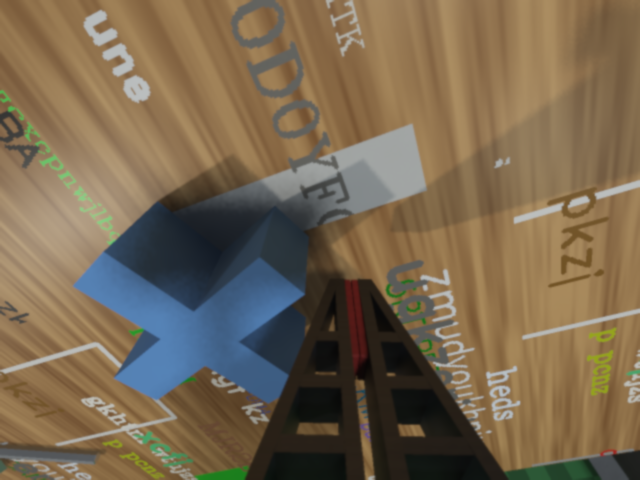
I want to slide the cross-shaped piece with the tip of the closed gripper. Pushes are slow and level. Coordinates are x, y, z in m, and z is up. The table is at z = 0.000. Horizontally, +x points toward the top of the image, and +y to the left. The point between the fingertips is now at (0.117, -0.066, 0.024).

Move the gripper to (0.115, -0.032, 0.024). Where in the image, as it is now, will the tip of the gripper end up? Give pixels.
(240, 296)

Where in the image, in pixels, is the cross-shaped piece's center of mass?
(214, 305)

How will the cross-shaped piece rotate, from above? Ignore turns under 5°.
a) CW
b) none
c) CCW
c

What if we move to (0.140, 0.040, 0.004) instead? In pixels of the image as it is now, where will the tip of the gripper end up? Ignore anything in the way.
(21, 194)

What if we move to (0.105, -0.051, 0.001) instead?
(305, 275)

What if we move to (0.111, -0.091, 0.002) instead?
(411, 266)

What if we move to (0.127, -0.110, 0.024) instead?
(504, 263)
